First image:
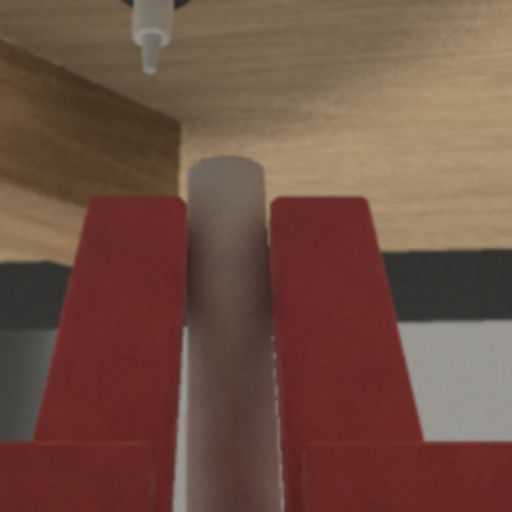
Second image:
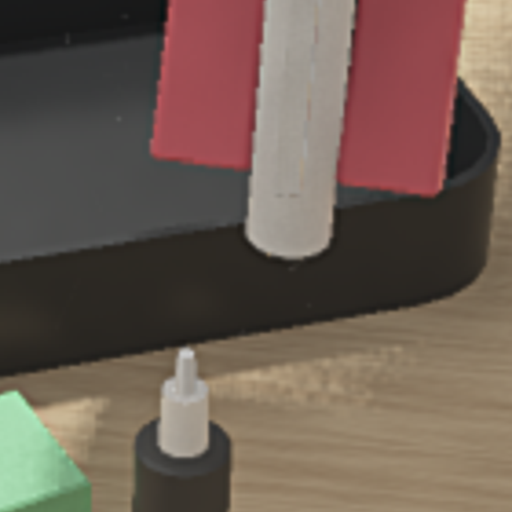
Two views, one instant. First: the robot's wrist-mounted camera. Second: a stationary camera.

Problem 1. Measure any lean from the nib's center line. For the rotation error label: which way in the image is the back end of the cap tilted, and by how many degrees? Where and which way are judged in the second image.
Right, 2°
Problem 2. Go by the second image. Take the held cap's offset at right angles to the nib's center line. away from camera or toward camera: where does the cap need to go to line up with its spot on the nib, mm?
toward camera, 2.1 mm
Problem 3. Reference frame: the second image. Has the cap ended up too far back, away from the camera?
Yes
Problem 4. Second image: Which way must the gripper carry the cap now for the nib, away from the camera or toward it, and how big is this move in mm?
Toward the camera, 2.1 mm.
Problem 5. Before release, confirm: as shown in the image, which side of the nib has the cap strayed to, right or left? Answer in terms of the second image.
Right
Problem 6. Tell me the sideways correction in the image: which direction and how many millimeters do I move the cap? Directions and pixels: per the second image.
Left, 13.1 mm
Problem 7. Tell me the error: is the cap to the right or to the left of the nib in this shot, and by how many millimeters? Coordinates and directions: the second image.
To the right, 13.1 millimeters
